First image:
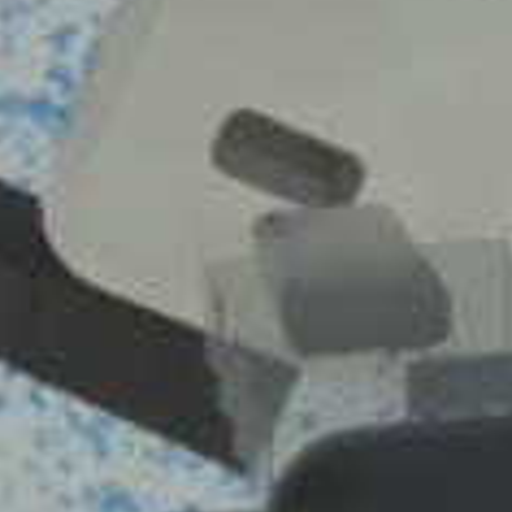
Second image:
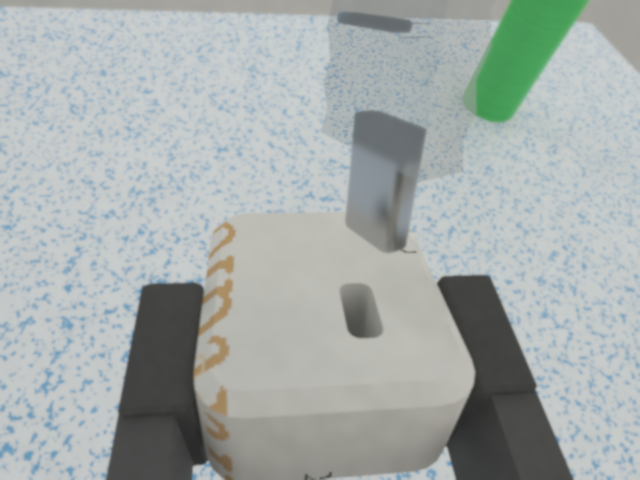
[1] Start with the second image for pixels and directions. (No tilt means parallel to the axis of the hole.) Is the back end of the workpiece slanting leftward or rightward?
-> It slants leftward.
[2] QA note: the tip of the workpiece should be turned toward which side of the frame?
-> Left
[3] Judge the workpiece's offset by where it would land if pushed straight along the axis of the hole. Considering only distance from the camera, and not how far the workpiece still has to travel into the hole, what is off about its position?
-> It is too far from the camera
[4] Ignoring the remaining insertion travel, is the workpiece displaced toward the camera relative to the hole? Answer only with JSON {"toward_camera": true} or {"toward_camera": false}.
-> {"toward_camera": false}
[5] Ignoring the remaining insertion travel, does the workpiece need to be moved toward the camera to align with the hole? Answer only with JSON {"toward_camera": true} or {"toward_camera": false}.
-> {"toward_camera": true}
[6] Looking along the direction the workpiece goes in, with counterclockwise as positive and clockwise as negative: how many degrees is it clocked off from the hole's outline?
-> 26.1°
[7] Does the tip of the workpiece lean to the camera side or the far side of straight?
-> It leans to the camera side, by 7.1°.
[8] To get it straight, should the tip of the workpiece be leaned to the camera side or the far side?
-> Lean it 7.1° to the far side.
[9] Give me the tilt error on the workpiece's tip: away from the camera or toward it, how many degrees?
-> Toward the camera, 7.1°
